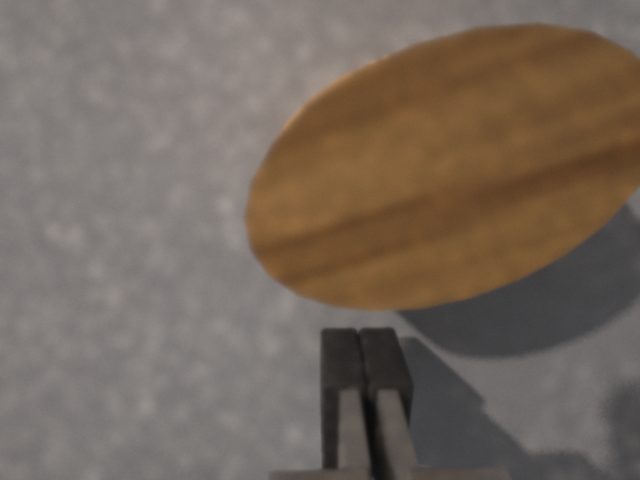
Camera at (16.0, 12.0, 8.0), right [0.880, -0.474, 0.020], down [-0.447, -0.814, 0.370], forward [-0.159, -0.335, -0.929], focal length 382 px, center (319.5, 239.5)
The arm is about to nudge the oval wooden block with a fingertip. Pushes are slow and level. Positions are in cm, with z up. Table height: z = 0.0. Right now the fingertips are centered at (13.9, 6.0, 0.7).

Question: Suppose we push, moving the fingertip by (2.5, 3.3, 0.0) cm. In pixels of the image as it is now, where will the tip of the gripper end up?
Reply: (396, 207)

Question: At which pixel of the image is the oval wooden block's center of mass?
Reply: (416, 164)

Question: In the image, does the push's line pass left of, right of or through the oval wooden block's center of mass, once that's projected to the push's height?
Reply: Through it

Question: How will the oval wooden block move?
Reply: It slides along with almost no turn.

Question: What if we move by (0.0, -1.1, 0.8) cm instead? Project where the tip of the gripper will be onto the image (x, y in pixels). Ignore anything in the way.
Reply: (379, 426)

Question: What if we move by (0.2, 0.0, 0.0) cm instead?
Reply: (363, 367)

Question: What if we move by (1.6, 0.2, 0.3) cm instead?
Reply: (418, 346)
